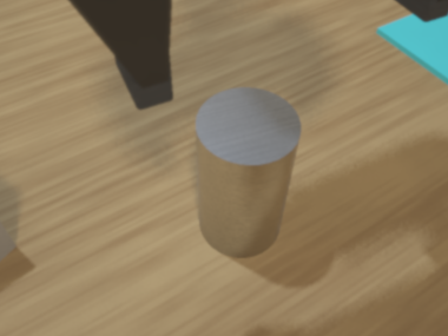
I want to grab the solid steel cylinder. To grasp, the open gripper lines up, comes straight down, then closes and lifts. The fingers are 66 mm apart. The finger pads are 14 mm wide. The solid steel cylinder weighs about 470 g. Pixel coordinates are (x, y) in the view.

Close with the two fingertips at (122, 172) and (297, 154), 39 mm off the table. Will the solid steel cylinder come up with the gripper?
Yes.
